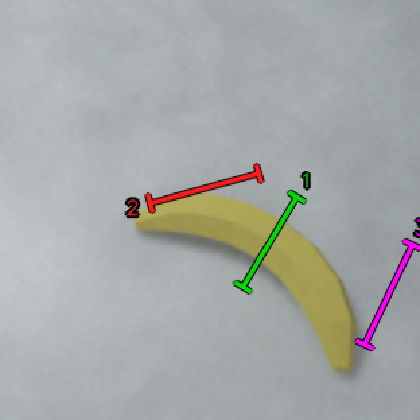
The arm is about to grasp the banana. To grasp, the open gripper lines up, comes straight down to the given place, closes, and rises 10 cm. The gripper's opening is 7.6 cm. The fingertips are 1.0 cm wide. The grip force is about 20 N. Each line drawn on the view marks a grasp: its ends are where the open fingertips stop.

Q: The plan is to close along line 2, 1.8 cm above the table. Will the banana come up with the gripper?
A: No.
